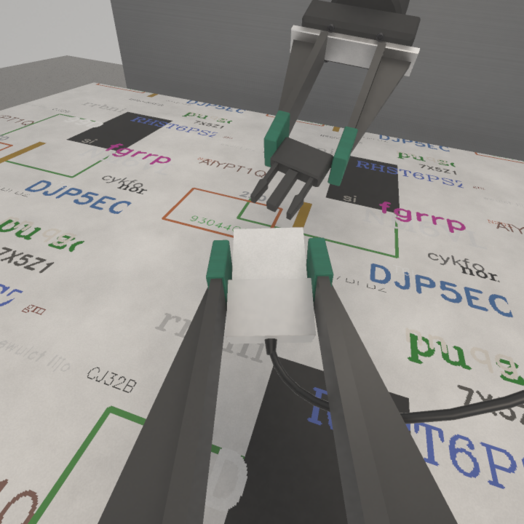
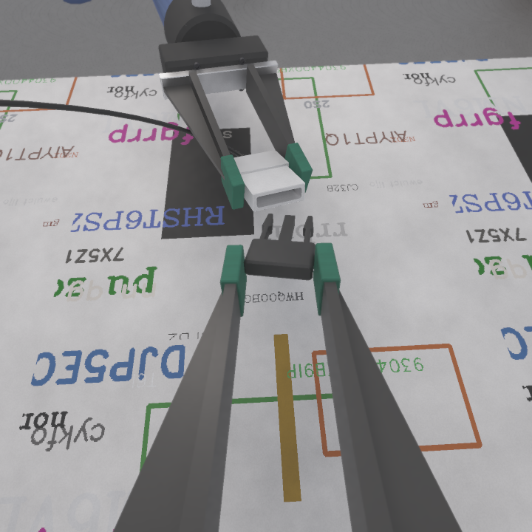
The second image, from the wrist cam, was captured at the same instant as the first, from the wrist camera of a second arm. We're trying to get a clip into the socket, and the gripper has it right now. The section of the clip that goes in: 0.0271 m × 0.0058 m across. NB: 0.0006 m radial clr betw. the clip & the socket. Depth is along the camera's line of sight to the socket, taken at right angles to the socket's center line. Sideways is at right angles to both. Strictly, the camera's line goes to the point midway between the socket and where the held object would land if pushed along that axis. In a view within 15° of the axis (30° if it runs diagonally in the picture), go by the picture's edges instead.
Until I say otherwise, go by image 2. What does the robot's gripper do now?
Tilt the clip's rear end 24.6° right and 19.9° away from the camera, pivoting on its tip. Move the clip 3.2 mm right and 2.4 mm towards the camera. Then guide it straight in.

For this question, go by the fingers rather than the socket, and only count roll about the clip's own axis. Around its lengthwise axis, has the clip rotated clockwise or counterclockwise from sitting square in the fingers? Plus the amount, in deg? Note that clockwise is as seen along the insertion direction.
0.1° counterclockwise
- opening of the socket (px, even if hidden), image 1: (268, 233)
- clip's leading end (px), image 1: (270, 207)
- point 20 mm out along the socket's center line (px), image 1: (267, 200)
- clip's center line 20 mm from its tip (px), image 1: (288, 180)
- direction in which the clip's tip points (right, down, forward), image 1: [-0.51, 0.79, -0.33]
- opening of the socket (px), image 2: (279, 197)
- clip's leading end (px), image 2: (290, 219)
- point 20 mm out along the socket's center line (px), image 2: (293, 214)
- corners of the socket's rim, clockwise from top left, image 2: (256, 197), (301, 187), (301, 198), (257, 208)
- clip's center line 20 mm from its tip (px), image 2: (285, 239)
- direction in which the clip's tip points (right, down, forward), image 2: [0.18, -0.63, 0.76]
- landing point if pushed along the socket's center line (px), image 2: (277, 203)
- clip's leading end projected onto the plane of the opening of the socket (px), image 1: (271, 237)
